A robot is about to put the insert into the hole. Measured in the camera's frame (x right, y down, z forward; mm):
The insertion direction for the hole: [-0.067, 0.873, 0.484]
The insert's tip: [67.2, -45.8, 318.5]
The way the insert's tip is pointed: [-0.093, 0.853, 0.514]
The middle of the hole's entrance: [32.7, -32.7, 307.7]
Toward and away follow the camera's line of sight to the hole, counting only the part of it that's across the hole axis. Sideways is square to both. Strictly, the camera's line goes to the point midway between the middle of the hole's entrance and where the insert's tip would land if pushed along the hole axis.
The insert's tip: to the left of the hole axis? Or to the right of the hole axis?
Right
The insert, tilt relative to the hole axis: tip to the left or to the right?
Left
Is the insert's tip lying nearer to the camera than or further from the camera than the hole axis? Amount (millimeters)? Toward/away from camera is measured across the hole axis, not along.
Further, 22 mm
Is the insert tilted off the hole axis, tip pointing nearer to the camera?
No
